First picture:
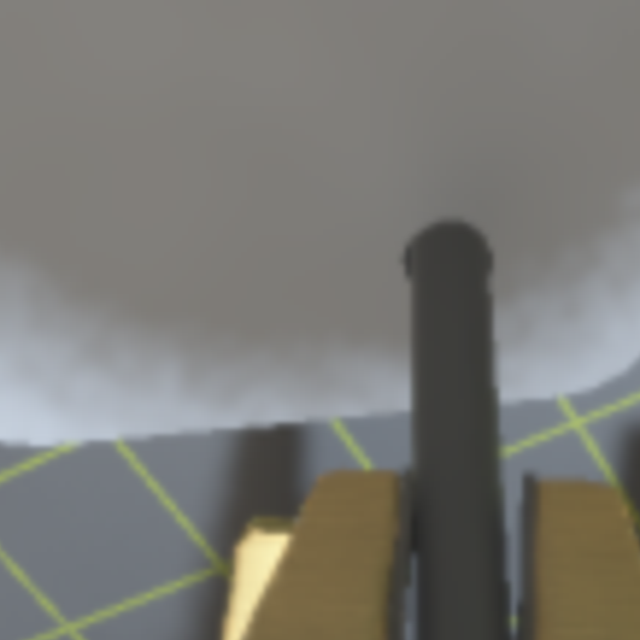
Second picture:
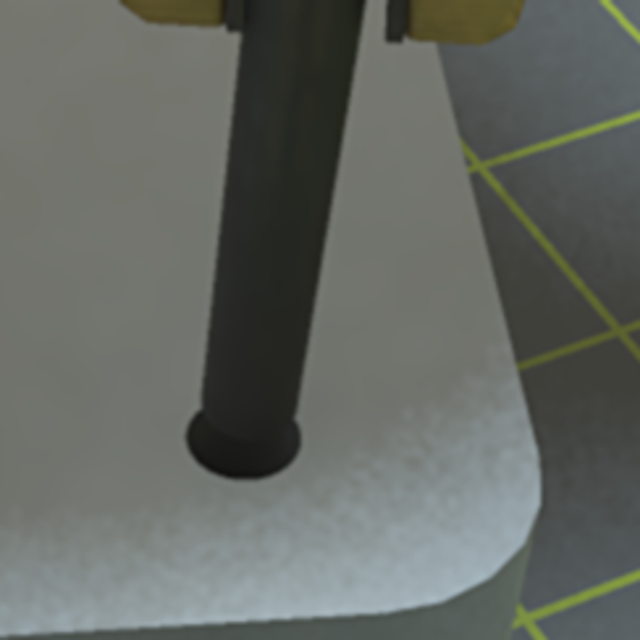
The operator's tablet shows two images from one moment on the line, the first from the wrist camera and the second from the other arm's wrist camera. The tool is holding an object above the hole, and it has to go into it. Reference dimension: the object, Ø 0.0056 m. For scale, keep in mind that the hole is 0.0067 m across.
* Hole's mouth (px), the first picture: (448, 262)
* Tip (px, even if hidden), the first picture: (450, 246)
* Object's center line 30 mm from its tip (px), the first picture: (459, 533)
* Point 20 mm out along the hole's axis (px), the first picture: (435, 428)
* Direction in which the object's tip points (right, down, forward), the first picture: [0.01, -0.64, 0.77]
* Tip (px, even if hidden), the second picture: (248, 410)
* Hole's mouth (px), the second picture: (243, 437)
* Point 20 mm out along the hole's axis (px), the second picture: (258, 152)
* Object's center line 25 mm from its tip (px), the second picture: (297, 55)
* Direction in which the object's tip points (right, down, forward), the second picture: [-0.06, 0.53, 0.85]
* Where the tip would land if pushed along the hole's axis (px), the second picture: (247, 416)
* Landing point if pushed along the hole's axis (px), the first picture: (450, 242)

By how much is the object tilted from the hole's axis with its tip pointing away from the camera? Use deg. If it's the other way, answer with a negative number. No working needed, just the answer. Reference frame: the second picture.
3

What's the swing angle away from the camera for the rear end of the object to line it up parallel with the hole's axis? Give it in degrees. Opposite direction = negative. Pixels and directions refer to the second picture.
3

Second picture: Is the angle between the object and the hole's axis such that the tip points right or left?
Left

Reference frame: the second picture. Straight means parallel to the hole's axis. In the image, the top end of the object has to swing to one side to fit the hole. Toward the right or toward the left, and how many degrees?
Toward the left, 3°

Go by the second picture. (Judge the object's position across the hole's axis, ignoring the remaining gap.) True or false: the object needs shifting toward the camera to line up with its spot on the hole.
True

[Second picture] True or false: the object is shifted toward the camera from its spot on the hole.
False
